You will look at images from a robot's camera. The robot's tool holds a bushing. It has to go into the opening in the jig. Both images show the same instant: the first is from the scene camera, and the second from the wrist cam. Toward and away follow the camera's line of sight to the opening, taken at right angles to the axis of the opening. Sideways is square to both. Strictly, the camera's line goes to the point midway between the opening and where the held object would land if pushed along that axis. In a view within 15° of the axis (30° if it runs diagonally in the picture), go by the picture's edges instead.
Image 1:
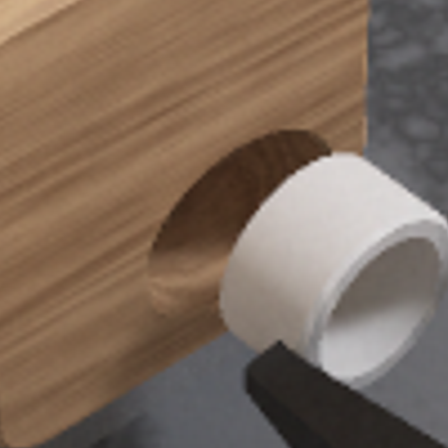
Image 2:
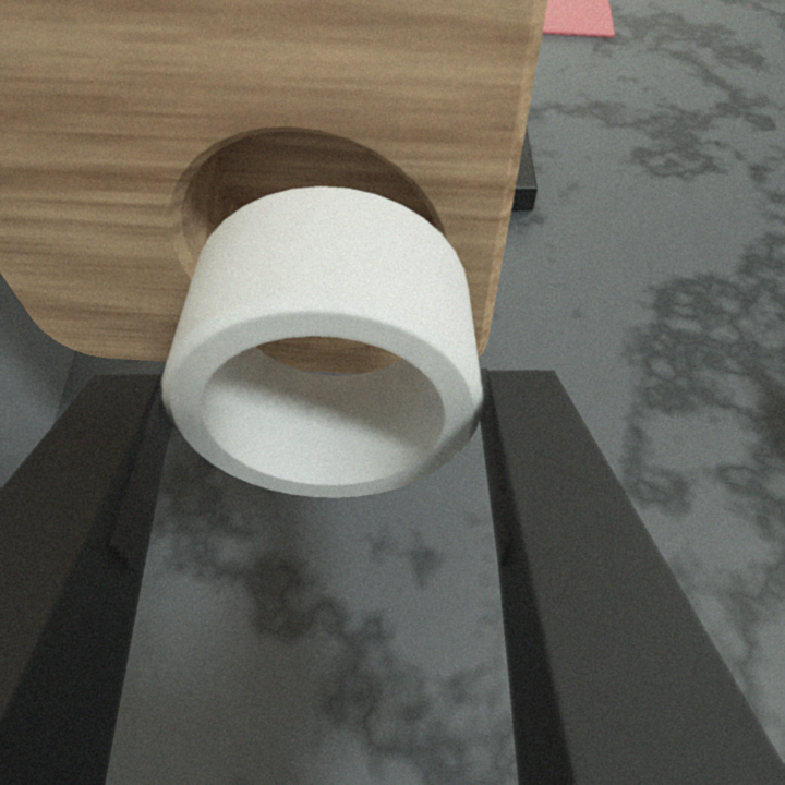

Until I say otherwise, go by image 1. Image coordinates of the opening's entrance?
[241, 225]

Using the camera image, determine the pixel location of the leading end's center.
[299, 247]

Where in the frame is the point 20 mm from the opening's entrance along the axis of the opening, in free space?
[321, 306]

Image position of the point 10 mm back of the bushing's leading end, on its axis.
[345, 281]

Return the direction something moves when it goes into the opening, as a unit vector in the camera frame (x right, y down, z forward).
[-0.60, -0.61, 0.52]

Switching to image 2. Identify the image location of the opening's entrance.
[310, 257]

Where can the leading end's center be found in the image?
[333, 307]

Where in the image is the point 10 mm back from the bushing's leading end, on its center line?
[328, 367]

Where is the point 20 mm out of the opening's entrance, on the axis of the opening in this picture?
[280, 375]

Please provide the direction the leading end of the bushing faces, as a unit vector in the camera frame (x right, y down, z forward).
[-0.01, -0.77, 0.64]

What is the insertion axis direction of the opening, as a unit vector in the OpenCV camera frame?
[0.09, -0.80, 0.60]

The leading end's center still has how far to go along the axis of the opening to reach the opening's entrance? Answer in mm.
9 mm

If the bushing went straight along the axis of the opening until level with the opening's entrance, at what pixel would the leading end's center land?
[343, 258]

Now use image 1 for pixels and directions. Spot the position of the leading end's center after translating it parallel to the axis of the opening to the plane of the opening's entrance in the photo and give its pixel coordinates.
[263, 211]

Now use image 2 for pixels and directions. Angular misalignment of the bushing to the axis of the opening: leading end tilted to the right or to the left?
Left

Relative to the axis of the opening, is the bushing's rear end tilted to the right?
Yes

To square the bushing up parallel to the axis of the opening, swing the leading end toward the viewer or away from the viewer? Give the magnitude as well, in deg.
5° toward

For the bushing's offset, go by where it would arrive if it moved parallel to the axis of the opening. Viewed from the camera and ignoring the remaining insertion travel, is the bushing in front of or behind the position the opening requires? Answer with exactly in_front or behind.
in_front
